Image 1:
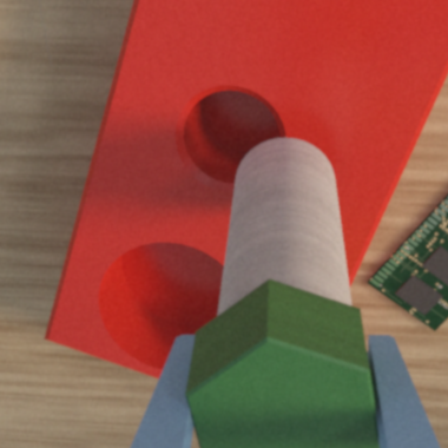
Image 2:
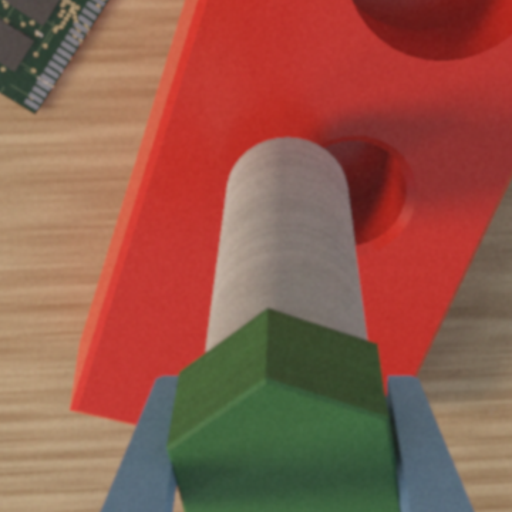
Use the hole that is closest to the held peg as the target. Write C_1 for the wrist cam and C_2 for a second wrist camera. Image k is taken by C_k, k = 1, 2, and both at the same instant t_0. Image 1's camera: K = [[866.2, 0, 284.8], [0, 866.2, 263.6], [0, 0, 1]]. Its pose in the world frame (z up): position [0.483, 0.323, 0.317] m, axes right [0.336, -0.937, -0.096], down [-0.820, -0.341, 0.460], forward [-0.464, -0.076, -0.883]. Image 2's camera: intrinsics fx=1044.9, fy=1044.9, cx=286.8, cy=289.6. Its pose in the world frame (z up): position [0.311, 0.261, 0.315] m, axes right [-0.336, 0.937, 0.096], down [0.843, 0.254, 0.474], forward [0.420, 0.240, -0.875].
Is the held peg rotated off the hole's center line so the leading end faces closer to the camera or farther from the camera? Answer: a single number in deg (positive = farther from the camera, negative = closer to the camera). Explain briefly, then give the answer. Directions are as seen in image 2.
Leading end at (287, 192)
50 mm back along its center line: (287, 297)
If it were straight, that would be at (313, 298)
The difference has a component of 8.4 px closer to the camera
At about 4.73 px/mm, that's 8.4 / 4.73 = 1.8 mm
Its rear end leans asin(1.8 / 50) = 2° that way, so its leading end points farther from the camera
So: +2

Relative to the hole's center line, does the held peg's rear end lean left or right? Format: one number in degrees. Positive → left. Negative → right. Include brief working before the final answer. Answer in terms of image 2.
Leading end at (287, 192)
50 mm back along its center line: (287, 297)
If it were straight, that would be at (313, 298)
The difference has a component of 24.3 px left
At about 5.42 px/mm, that's 24.3 / 5.42 = 4.5 mm
Its rear end leans asin(4.5 / 50) = 5° that way, so its leading end points right
So: +5

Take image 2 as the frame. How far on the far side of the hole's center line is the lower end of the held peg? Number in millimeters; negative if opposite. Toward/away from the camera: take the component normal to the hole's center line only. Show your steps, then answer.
Image 2: leading end at (287, 192), hole at (351, 198)
Image 1: leading end at (285, 182), hole at (230, 140)
Let g be the gap along the axis, d the offset away from image 2's camera, and s the offset to the right in image 2
s ≈ -13.8 mm
In image 2 it looks -6.5 mm out along the axis: 0.42 g + 0.9 d + 0.06 s = -6.5
In image 1 it looks 4.1 mm out along the axis: 0.37 g - 0.7 d + 0.62 s = 4.1
Solving: g = 11.8 mm, d = -11.8 mm
So: -11.8
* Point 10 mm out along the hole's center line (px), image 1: (225, 152)
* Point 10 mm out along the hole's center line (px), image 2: (357, 215)
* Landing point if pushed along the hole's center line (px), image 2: (282, 172)
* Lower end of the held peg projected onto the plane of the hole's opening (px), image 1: (289, 167)

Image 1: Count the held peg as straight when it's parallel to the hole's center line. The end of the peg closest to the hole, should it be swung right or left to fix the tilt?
It should be swung right.

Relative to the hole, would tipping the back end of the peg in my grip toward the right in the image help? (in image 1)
No
